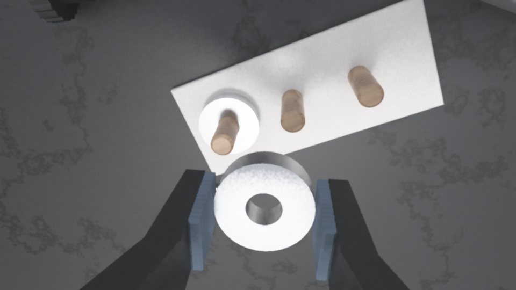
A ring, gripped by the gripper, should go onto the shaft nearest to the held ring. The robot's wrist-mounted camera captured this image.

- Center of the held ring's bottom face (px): x=265, y=193
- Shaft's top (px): x=292, y=122
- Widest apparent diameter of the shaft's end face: 19 px
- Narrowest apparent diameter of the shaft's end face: 18 px
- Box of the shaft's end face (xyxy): [283, 113, 302, 131]
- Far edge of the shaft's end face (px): x=292, y=131
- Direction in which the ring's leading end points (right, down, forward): [0.08, -0.38, 0.92]
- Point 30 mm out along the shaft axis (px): x=293, y=167
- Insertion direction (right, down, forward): [0.08, -0.44, 0.90]
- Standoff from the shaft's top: 36.4 mm
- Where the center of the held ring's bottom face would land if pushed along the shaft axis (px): x=272, y=133
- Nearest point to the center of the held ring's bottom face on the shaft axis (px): x=294, y=180
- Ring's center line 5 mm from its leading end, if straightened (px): x=264, y=205
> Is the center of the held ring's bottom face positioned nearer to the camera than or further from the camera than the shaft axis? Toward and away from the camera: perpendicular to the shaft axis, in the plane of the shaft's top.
Further
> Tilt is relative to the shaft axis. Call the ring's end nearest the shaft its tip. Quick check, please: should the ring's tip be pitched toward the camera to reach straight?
Yes
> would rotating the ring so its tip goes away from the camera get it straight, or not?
no
